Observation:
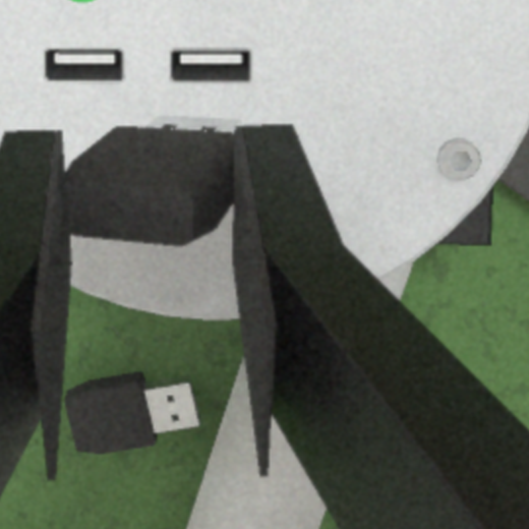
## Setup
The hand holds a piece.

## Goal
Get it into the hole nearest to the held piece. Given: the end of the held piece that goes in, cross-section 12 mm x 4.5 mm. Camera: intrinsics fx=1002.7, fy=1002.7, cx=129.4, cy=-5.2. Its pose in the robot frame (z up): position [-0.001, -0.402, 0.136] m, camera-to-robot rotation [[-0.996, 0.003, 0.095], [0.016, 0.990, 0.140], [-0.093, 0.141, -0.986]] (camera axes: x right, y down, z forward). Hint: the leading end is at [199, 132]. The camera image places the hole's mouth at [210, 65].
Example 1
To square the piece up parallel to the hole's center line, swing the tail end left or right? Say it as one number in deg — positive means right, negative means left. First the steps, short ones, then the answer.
Leading end at [199, 132]
30 mm back along its center line: [133, 204]
If it were straight, that would be at [193, 208]
The difference has a component of 60.1 px left
At about 9.15 px/mm, that's 60.1 / 9.15 = 6.6 mm
Its tail end leans asin(6.6 / 30) = 13° that way, so its leading end points right
Answer: 13
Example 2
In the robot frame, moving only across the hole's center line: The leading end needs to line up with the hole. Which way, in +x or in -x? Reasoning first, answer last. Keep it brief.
Move right ≈ 1.2 mm, along [-1.00, 0.02, 0.00]
Move down in the image ≈ -4.4 mm, along [0.02, 1.00, 0.00]
x: 1.2 × -1.0 + -4.4 × 0.02 = -1.3 mm
Answer: -x
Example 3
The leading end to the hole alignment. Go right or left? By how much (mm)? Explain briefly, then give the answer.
Leading end at [199, 132], hole at [210, 65]
Gap along the axis ≈ 23.6 mm
Pushed straight in, it lands at [203, 92]
Its miss has a component of 7.2 px left
Scale that way ≈ 6.23 px/mm
Offset = 7.2 / 6.23 = 1.2 mm
Answer: Right, 1.2 mm
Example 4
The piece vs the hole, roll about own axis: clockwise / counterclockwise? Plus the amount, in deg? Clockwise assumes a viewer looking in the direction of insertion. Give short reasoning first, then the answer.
Across its leading end, its midline runs from [158, 130] to [242, 135]
Matched to the hole, that would run from [158, 129] to [242, 135]
So it's rolled about 1° counterclockwise
Answer: Counterclockwise, 1°
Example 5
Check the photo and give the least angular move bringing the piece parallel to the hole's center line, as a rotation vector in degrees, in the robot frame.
[0, -13, 0]
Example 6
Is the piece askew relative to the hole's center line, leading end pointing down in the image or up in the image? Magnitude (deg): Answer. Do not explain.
0°
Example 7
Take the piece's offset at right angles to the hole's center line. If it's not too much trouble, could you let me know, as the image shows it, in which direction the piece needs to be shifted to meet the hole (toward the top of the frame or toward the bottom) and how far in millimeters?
Toward the top of the frame, 4.4 mm
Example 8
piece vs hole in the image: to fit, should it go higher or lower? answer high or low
high
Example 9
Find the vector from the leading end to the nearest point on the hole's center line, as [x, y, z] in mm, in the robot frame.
[-1.2, -4.4, 0.0]
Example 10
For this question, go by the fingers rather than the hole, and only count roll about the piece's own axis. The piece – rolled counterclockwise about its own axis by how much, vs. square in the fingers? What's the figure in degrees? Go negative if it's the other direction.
0
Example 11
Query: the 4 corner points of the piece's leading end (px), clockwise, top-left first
[157, 114], [242, 119], [242, 151], [158, 145]
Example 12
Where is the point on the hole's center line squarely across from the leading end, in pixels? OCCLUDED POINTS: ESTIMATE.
[208, 101]
